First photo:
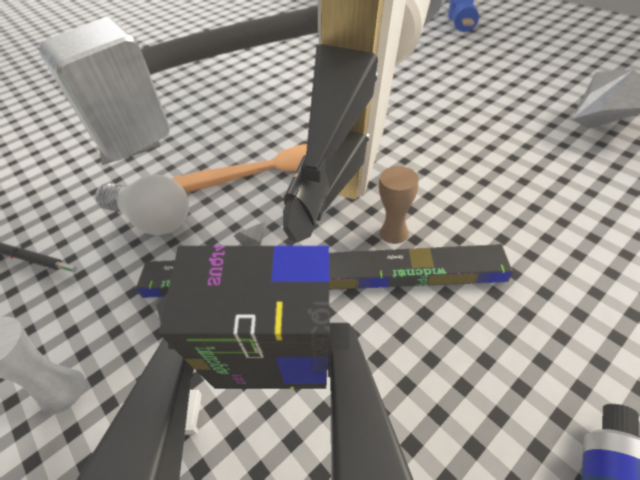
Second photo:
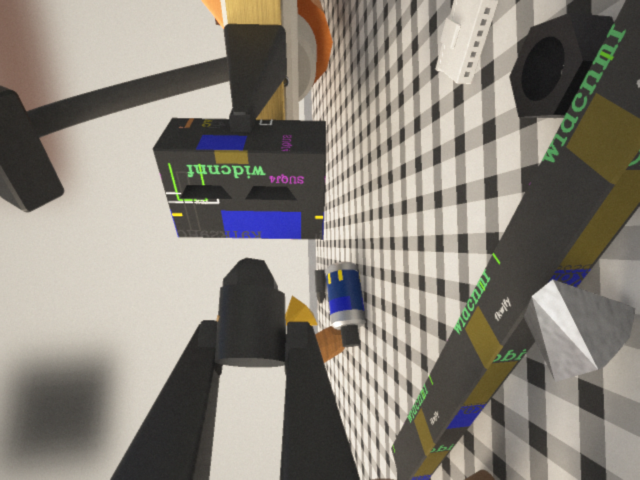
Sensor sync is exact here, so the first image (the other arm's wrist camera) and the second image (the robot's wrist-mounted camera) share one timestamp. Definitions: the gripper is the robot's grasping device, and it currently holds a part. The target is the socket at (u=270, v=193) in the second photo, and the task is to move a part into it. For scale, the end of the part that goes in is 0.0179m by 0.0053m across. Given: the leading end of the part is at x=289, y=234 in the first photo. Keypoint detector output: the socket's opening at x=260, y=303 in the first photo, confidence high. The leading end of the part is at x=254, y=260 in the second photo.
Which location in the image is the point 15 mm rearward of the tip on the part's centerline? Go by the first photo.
x=302, y=204
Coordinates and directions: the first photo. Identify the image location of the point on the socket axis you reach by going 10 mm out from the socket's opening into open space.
x=263, y=276
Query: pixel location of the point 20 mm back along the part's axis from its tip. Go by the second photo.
x=252, y=320
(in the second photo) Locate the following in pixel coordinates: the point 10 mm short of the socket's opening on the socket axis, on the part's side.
x=267, y=210
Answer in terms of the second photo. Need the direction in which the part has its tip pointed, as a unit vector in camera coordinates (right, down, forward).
[-0.06, -0.85, 0.53]
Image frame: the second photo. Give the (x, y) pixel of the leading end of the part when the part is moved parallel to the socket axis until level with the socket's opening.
x=262, y=212
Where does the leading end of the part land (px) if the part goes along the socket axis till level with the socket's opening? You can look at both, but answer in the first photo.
x=286, y=298
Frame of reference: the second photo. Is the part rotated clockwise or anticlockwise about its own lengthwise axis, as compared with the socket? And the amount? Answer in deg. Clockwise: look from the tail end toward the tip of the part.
Clockwise, 23°
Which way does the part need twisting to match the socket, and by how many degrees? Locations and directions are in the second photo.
Counterclockwise, 23°
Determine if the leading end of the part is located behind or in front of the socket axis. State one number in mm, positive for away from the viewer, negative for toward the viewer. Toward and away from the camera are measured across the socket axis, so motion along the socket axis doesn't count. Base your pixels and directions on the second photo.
9.3
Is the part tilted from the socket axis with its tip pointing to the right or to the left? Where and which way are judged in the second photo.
Left
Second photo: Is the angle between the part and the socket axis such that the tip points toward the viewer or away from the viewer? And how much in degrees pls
Toward, 15°
